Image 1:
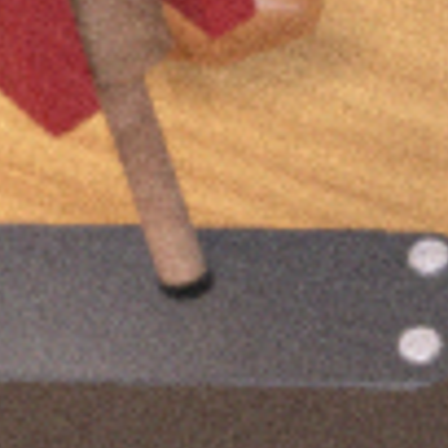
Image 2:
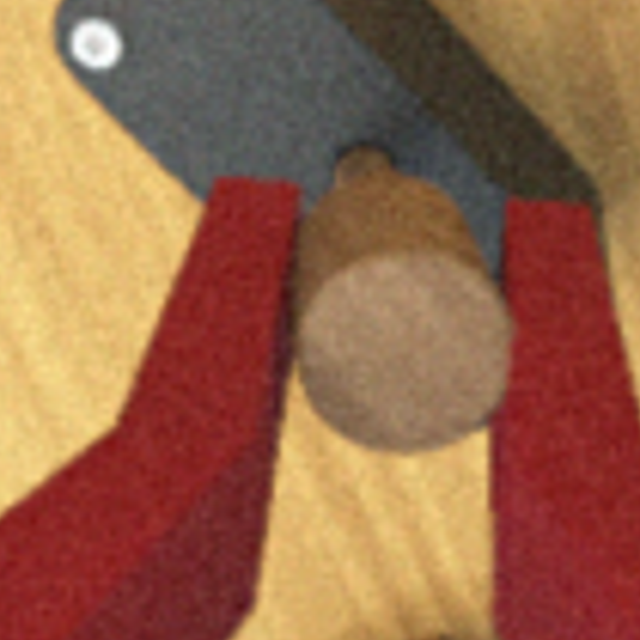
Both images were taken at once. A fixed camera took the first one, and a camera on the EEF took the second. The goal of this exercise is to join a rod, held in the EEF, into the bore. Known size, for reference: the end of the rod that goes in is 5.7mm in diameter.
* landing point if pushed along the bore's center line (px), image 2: (364, 170)
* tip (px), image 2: (364, 175)
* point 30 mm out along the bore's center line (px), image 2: (341, 362)
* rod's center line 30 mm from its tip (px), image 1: (105, 43)
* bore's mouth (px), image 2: (364, 172)

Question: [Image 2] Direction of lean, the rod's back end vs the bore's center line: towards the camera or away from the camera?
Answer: towards

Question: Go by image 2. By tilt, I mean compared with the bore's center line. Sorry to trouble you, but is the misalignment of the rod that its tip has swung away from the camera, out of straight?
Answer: Yes
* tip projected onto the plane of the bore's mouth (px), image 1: (185, 278)
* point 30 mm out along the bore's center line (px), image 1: (134, 95)

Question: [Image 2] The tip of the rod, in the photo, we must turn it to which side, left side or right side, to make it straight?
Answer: right

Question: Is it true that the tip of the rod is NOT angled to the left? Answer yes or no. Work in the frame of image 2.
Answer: no
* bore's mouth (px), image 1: (186, 279)
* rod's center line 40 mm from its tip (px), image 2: (395, 310)
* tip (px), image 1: (183, 272)
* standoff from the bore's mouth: 1.0 mm

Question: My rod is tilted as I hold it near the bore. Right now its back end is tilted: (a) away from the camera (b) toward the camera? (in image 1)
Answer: a
